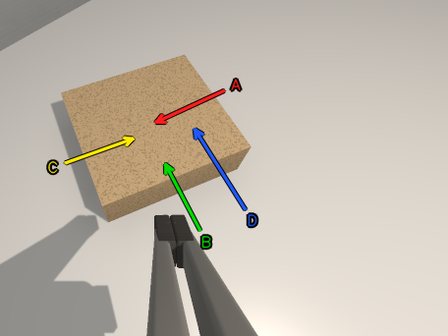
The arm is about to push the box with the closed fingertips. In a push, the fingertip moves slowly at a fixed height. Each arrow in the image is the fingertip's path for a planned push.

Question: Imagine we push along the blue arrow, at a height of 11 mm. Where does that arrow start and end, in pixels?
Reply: From [245, 209] to [195, 129]

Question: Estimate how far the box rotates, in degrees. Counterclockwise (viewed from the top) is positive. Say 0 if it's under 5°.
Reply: 24
